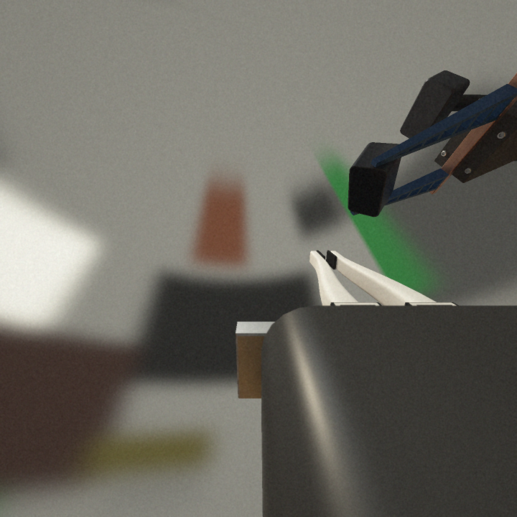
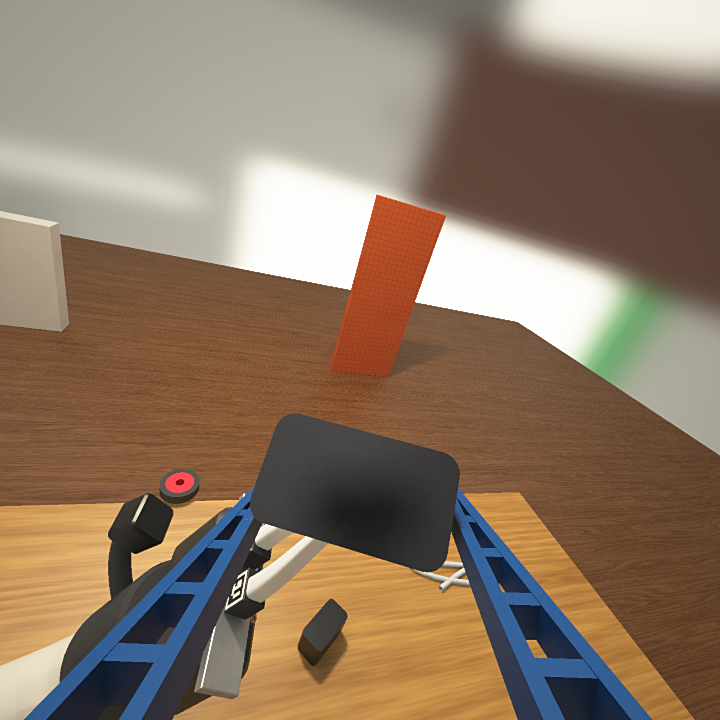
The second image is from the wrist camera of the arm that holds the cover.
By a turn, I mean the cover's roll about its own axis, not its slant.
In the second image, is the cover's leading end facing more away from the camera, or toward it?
Away
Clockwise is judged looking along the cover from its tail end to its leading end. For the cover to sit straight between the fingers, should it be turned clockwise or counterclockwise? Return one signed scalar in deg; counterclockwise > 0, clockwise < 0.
14
